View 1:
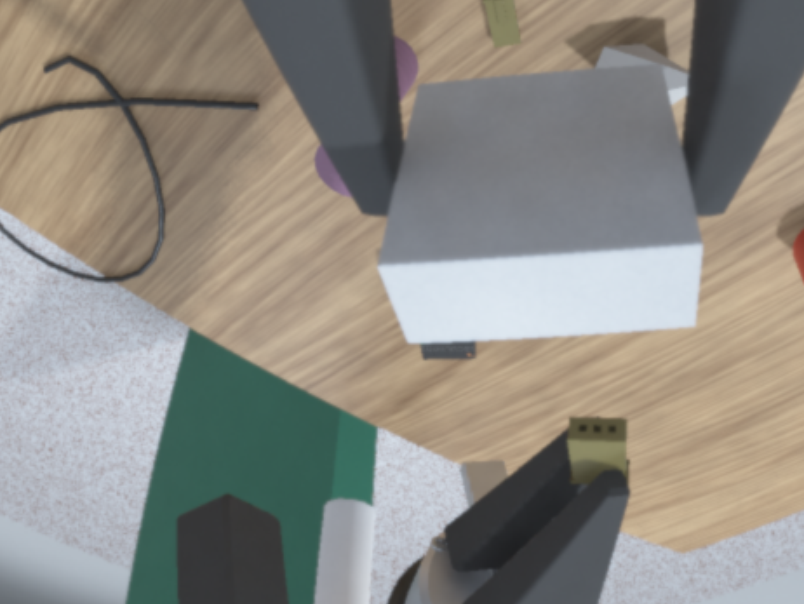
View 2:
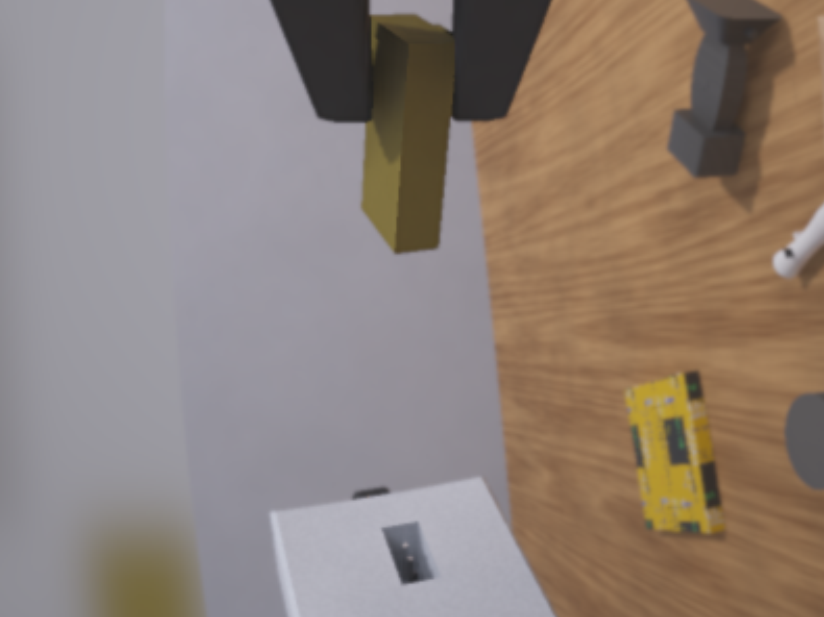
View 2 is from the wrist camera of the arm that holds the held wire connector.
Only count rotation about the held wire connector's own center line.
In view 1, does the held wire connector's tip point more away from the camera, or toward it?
toward
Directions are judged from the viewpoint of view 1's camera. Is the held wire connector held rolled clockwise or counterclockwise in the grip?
clockwise
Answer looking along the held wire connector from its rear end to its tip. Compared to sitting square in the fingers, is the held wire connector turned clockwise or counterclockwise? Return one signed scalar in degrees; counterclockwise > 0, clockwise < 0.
+21
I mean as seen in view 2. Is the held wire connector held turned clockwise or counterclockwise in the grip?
counterclockwise
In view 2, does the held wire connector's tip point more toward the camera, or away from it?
away
